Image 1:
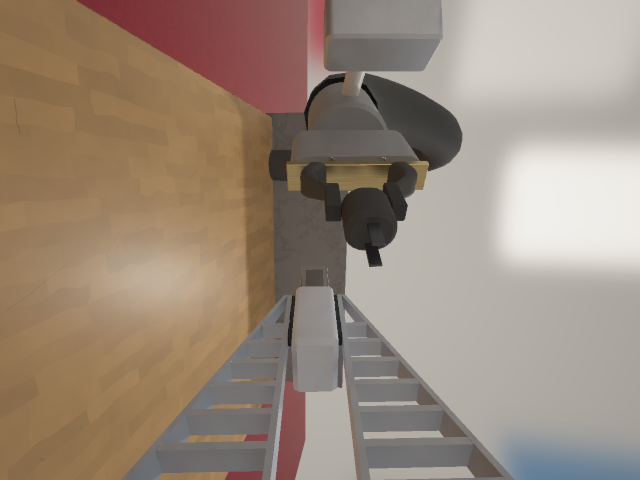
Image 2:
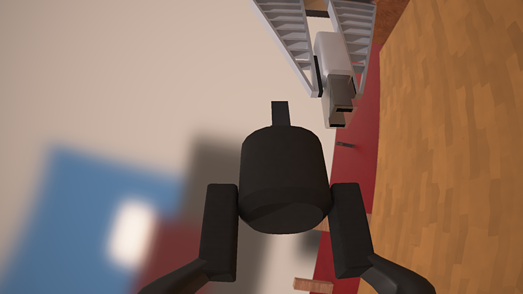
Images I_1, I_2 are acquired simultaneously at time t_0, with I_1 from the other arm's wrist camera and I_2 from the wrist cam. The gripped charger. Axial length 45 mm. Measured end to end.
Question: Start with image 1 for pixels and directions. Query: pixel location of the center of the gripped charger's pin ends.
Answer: [377, 255]
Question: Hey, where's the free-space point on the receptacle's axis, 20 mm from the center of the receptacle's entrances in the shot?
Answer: [314, 264]
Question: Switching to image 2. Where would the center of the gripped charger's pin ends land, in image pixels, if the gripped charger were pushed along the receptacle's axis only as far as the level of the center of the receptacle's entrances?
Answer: [278, 101]
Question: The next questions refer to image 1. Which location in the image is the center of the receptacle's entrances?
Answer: [314, 284]
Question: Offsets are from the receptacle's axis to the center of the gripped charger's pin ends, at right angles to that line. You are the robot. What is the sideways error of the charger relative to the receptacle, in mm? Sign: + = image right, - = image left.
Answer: +31.1 mm
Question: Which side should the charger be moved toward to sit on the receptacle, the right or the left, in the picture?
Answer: left
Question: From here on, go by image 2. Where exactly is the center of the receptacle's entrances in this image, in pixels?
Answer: [341, 118]
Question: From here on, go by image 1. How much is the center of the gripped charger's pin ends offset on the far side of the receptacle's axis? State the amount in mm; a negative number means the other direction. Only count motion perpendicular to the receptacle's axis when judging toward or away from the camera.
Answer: -4.9
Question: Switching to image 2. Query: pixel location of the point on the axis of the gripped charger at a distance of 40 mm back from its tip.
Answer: [284, 204]
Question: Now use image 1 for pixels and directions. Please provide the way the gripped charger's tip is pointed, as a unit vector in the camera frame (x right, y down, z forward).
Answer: [0.03, 0.61, -0.79]
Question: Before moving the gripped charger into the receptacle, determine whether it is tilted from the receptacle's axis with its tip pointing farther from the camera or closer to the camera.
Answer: Farther
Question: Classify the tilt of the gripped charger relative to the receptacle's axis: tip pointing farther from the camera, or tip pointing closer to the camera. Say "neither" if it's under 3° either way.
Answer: Farther
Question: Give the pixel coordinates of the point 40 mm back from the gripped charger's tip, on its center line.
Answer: [365, 210]
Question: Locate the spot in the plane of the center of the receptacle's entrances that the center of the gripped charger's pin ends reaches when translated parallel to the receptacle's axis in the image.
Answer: [380, 262]
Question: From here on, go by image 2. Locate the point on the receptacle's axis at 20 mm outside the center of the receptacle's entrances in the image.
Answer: [347, 157]
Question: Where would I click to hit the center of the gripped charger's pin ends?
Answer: [278, 114]
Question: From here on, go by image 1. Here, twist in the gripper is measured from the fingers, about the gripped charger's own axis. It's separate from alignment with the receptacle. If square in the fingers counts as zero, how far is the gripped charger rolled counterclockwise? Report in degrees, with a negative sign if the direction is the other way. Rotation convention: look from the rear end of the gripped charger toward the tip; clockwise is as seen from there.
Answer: 0.0
